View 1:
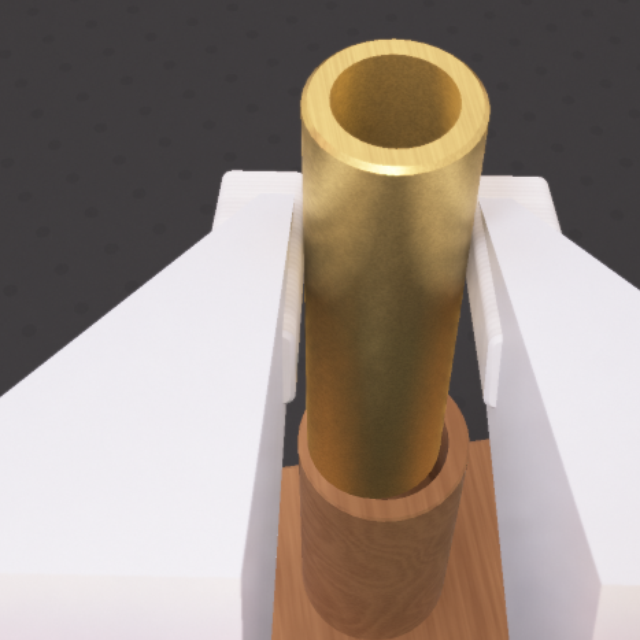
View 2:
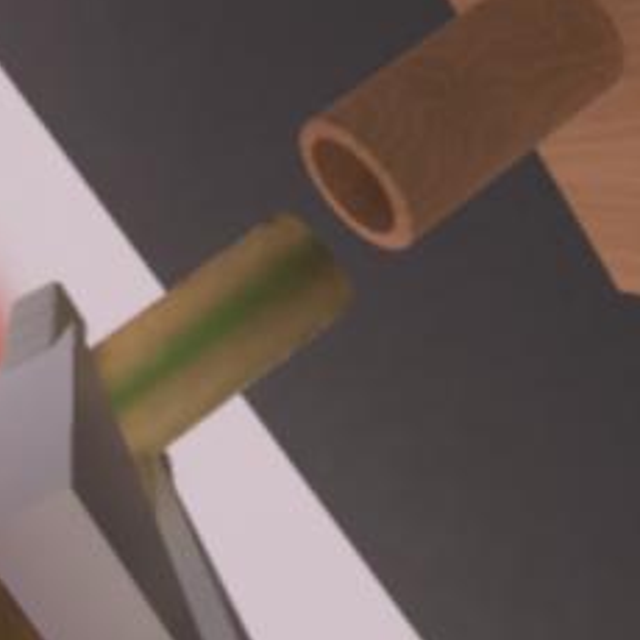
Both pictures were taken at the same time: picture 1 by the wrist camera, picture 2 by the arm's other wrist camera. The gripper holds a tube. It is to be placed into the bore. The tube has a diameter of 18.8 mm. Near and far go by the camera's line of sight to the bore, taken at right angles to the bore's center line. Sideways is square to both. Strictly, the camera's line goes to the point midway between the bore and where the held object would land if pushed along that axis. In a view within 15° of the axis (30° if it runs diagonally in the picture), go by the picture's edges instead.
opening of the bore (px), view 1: (383, 439)
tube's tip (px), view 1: (373, 437)
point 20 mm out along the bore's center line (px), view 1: (389, 372)
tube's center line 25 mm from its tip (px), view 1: (380, 338)
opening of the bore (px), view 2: (352, 186)
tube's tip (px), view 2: (312, 260)
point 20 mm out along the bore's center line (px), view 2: (263, 252)
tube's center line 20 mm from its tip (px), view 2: (214, 332)
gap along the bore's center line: 16.1 mm
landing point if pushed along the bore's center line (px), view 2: (386, 204)
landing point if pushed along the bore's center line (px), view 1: (370, 488)
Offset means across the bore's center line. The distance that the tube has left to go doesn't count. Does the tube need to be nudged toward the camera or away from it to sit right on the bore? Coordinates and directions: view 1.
Away from it
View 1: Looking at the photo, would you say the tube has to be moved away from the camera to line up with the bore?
Yes
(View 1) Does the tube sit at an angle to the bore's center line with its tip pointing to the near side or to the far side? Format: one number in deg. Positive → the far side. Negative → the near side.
-1
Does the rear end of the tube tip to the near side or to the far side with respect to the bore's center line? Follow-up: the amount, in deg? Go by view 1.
1° to the far side
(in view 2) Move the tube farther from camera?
Yes
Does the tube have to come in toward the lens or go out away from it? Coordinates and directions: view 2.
out
